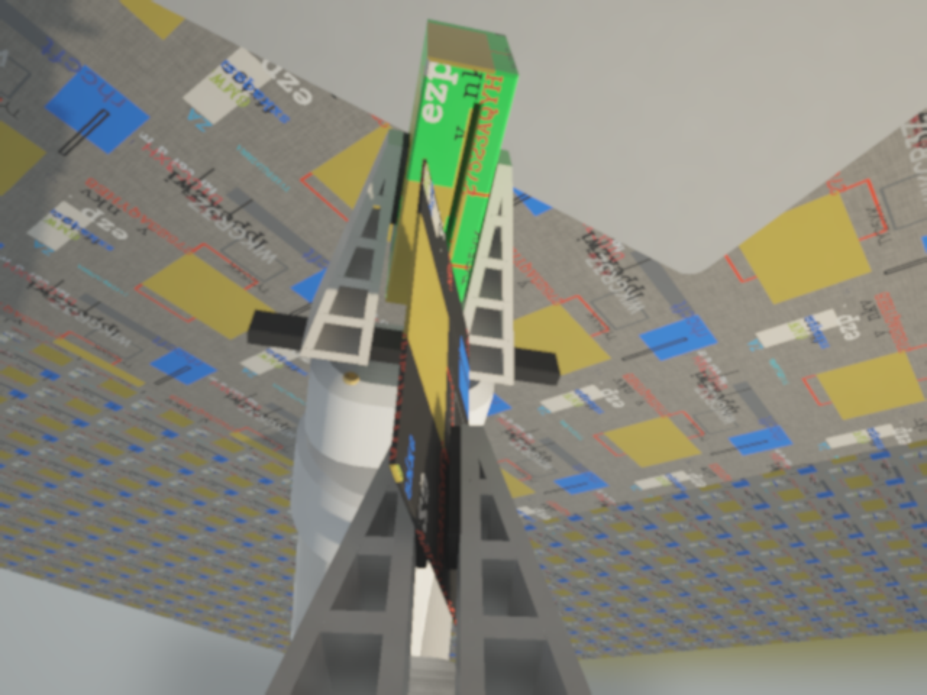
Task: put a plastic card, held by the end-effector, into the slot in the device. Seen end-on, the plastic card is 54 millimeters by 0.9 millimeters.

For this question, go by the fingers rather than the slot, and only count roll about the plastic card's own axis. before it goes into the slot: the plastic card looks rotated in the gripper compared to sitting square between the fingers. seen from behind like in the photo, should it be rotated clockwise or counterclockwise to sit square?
clockwise
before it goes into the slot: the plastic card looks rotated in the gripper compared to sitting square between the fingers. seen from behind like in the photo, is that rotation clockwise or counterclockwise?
counterclockwise
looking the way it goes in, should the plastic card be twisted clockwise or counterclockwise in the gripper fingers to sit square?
clockwise
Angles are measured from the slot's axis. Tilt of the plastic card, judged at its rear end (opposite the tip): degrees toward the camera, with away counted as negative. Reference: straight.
-4°
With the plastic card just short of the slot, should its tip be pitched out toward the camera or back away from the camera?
Back away from the camera
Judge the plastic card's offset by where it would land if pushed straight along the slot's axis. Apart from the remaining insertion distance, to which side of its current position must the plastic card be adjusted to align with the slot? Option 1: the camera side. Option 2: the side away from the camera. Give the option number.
1
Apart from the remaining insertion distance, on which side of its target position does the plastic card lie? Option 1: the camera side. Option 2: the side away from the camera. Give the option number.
2
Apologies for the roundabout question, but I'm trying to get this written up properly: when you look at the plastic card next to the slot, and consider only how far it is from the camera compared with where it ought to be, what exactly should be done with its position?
Move it closer to the camera
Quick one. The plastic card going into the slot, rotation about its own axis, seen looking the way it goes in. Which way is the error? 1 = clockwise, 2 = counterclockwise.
2
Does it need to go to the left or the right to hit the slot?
right
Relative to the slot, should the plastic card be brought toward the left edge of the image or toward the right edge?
It should be brought toward the right edge.
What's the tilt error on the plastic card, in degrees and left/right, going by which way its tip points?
3° right
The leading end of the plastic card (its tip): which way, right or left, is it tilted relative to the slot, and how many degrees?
Right, 3°
